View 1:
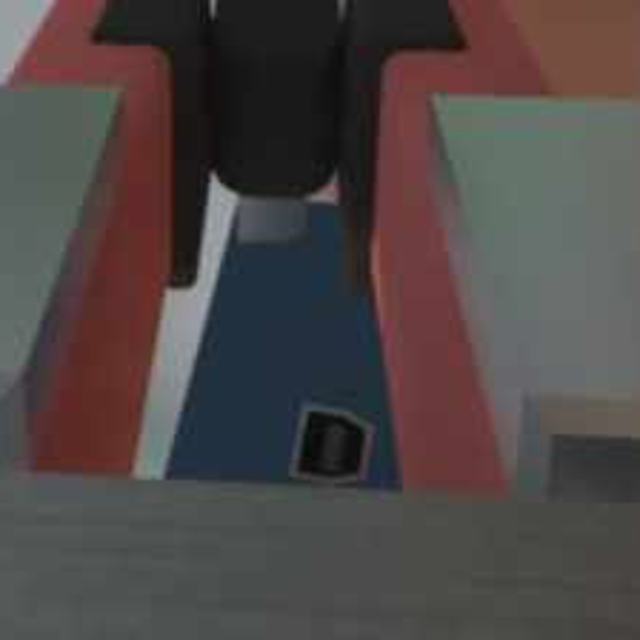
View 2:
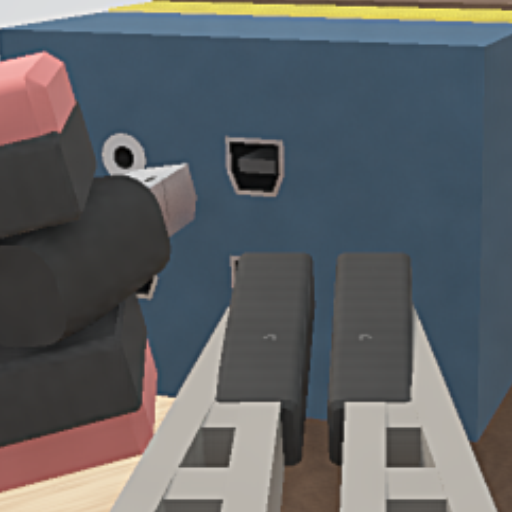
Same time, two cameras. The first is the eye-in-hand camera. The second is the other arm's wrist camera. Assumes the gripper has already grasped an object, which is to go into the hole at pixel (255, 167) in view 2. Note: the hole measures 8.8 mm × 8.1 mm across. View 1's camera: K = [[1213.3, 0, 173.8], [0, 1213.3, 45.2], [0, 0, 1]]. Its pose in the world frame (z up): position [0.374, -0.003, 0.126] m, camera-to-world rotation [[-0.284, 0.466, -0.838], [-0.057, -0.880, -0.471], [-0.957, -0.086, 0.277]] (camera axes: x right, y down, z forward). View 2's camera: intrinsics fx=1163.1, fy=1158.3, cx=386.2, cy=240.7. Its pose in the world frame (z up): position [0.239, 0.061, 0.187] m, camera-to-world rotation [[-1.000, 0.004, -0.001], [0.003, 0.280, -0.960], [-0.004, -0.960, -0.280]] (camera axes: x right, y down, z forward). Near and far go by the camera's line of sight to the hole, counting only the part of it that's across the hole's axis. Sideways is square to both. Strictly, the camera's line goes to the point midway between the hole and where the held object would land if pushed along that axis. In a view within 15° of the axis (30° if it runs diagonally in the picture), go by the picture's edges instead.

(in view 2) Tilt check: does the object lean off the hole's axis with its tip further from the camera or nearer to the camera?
nearer

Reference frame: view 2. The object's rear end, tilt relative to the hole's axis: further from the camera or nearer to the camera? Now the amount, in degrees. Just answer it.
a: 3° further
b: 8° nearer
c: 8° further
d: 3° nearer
a

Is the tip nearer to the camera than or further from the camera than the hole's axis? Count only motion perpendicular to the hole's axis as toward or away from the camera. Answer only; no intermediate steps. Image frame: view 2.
nearer

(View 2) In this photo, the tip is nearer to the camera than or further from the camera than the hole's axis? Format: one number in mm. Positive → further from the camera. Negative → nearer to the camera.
-9

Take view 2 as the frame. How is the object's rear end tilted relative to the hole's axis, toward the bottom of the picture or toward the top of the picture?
down

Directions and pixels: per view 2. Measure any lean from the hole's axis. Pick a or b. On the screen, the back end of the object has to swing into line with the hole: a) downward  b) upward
b

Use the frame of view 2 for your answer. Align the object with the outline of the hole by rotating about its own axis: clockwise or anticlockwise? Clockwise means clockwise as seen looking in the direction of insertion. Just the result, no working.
clockwise

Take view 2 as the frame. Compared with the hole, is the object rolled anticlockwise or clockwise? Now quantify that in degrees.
10° anticlockwise

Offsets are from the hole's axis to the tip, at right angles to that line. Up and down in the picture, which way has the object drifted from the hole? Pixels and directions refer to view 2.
Up

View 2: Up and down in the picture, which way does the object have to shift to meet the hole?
Down

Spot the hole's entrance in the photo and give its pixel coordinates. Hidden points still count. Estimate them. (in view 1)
(332, 445)

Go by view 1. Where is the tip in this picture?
(272, 212)

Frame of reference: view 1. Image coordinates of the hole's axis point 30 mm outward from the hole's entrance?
(318, 328)

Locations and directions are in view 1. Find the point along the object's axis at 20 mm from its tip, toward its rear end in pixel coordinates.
(275, 99)

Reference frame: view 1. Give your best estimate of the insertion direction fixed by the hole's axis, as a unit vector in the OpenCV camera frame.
[0.15, 0.68, 0.72]

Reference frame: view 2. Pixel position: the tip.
(168, 193)

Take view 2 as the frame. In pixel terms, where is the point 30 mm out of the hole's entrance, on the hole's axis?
(162, 211)

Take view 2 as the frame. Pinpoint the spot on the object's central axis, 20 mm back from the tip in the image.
(81, 251)

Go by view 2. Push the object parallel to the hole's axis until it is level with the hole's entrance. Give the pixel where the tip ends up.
(295, 135)

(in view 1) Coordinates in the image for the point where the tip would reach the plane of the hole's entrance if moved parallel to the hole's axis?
(299, 387)

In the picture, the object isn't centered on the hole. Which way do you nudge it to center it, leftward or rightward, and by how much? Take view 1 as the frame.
Rightward, 3 mm
